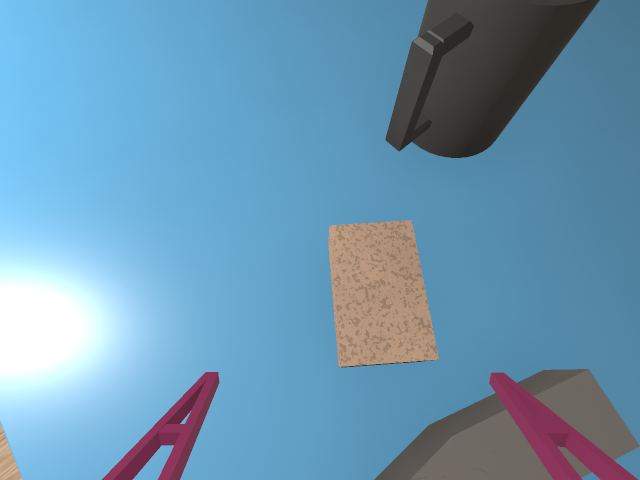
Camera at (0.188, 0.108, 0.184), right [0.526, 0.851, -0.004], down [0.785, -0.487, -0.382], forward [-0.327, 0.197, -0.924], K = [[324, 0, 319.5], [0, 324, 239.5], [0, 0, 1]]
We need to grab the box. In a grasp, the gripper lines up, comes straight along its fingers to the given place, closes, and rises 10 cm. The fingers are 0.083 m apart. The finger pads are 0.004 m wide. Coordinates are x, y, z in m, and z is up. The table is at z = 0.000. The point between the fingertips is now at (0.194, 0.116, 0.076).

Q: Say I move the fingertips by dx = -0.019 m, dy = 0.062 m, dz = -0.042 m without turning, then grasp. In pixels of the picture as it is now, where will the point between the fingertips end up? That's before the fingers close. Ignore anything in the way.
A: (429, 266)

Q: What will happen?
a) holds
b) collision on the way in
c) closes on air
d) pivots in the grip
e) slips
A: c
